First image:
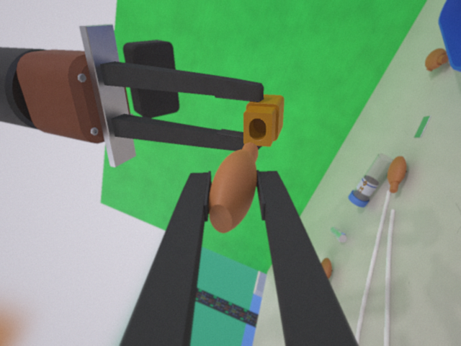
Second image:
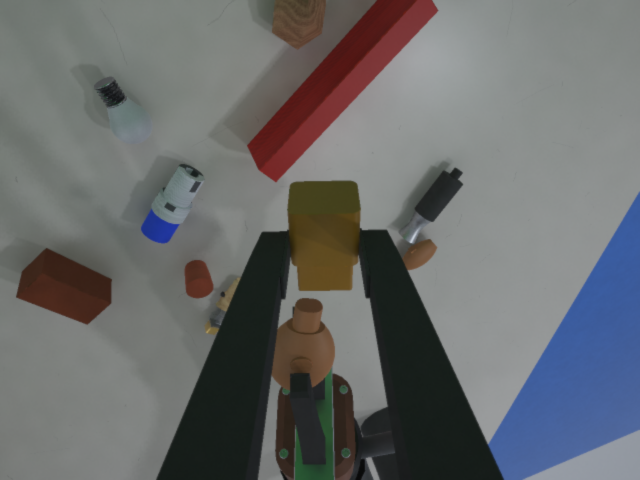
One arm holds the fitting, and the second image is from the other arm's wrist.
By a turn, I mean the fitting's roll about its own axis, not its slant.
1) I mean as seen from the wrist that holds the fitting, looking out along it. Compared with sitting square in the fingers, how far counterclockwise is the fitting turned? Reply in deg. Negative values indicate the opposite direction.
2
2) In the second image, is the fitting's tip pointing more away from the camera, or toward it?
Toward
